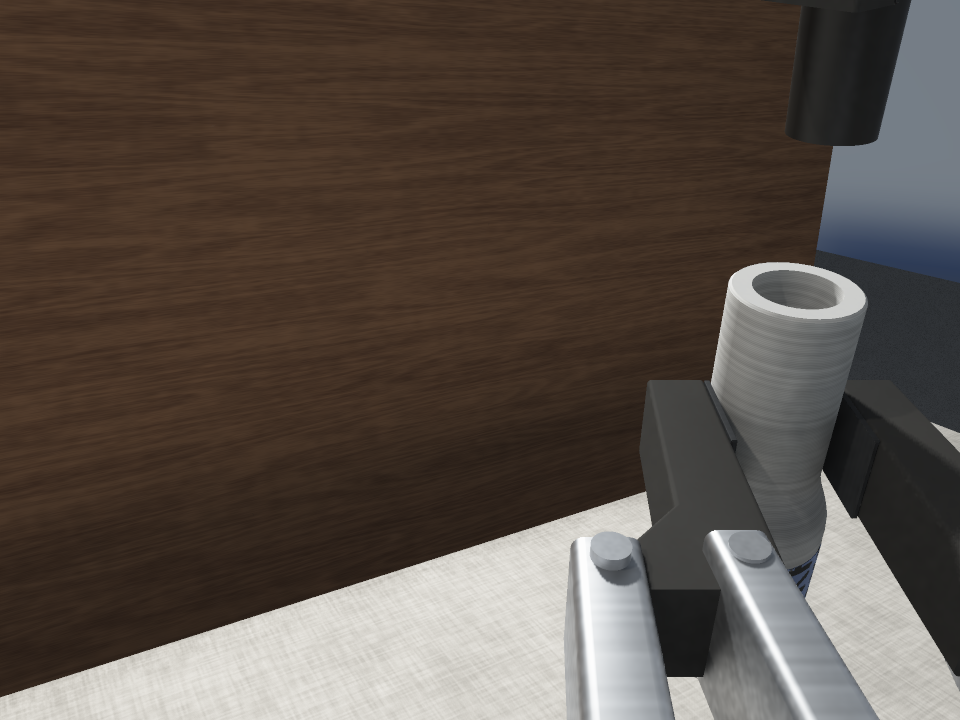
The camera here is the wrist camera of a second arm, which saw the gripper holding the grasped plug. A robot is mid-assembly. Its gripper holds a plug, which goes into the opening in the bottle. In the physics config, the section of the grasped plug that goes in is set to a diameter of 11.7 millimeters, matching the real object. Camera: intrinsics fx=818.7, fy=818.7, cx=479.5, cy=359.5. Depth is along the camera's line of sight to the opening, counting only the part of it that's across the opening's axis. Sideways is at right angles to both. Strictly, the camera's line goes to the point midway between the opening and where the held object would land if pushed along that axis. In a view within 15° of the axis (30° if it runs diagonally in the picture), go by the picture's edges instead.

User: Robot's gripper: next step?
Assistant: It's lined up and straight, so push it straight in.
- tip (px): (830, 134)
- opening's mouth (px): (797, 288)
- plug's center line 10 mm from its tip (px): (846, 50)
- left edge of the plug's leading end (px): (784, 130)
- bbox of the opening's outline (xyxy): [752, 270, 844, 309]
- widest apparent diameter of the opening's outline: 93 px
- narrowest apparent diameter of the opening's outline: 37 px
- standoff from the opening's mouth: 21.7 mm
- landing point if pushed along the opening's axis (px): (795, 289)
